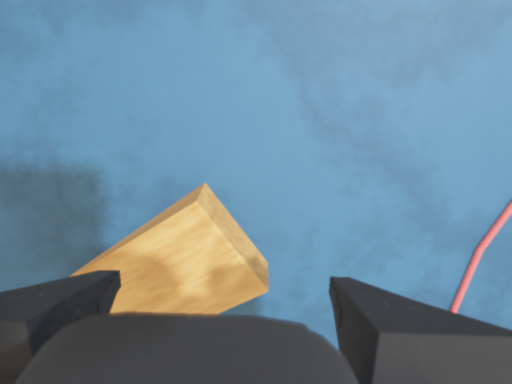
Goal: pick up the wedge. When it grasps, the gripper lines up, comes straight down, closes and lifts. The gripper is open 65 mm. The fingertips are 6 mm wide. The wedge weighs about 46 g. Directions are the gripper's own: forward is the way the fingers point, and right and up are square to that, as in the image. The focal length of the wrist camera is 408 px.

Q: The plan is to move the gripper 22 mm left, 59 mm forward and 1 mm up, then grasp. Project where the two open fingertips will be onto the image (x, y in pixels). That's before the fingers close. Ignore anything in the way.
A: [114, 205] and [259, 209]

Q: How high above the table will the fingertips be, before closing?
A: 16 mm

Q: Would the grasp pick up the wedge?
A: No
